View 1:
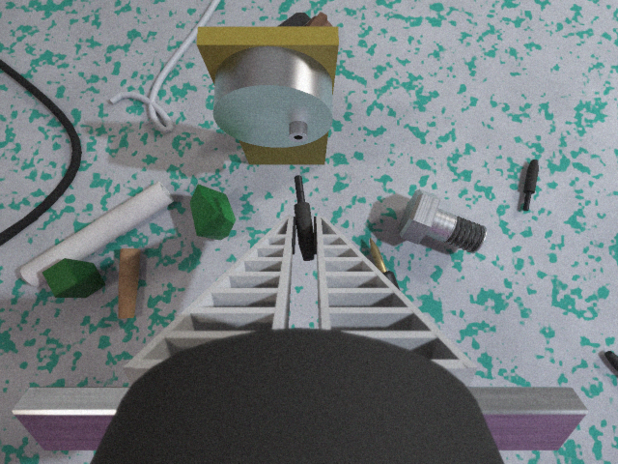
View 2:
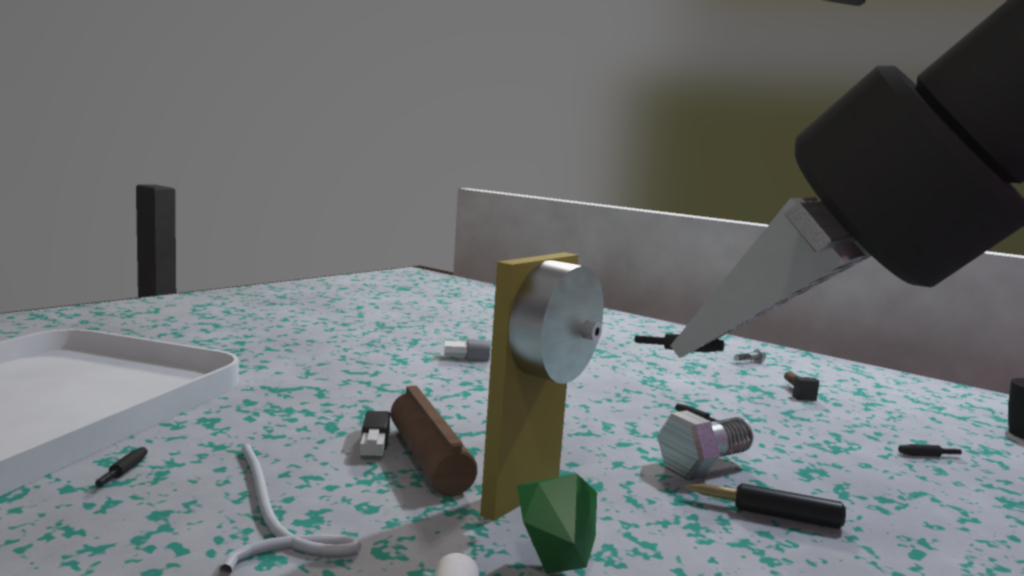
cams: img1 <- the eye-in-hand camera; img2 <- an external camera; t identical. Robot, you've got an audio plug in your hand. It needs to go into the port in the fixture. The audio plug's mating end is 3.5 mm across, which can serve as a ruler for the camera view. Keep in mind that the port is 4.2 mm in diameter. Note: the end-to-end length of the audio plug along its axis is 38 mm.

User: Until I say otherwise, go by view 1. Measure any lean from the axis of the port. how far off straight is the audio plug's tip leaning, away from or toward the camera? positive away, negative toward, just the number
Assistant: +6°
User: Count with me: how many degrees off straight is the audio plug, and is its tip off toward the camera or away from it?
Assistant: 6 degrees, away from the camera.
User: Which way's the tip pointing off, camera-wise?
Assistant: Away from the camera.
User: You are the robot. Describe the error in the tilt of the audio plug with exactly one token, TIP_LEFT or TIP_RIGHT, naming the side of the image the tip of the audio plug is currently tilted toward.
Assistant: TIP_LEFT
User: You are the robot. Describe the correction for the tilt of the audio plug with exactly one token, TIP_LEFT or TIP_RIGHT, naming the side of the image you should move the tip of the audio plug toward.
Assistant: TIP_RIGHT
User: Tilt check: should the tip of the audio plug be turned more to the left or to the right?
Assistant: right
